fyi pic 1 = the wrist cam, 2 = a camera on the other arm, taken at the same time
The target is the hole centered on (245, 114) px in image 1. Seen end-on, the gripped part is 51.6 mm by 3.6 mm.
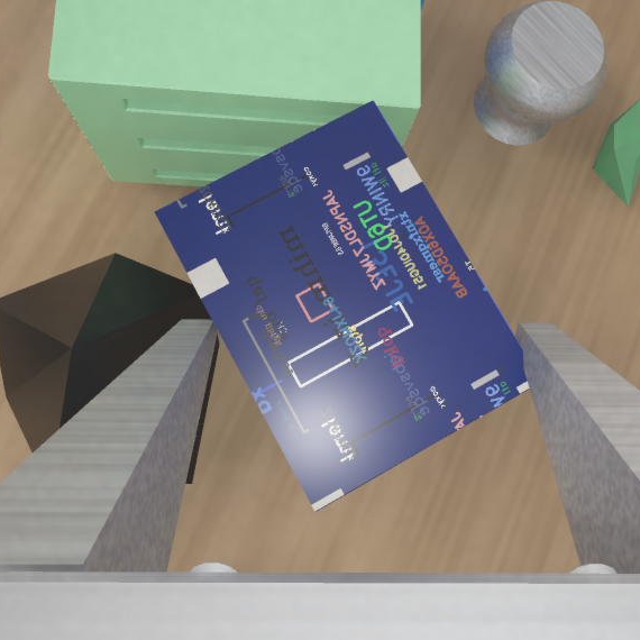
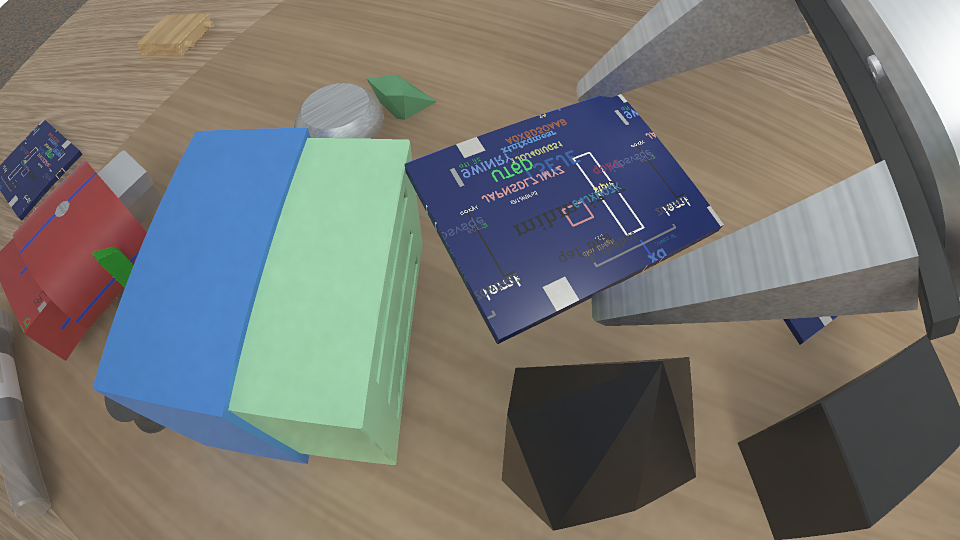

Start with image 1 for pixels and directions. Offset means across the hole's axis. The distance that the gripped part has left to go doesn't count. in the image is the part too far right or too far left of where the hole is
too far right
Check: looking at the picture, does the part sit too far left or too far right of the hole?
Too far right
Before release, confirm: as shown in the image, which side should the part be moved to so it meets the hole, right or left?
Left
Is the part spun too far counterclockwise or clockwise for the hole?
Counterclockwise
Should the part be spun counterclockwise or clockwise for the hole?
Clockwise
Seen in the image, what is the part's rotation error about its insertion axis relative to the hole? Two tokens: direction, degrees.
anticlockwise 6
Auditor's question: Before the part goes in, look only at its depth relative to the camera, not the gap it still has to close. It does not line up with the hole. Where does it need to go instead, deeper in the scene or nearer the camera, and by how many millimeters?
Deeper in the scene, 6 mm
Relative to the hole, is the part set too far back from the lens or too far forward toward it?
Too far forward toward the lens, 6 mm.
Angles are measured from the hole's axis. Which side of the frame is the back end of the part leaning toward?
Right
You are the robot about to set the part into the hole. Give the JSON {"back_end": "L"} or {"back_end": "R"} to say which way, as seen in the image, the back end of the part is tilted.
{"back_end": "R"}
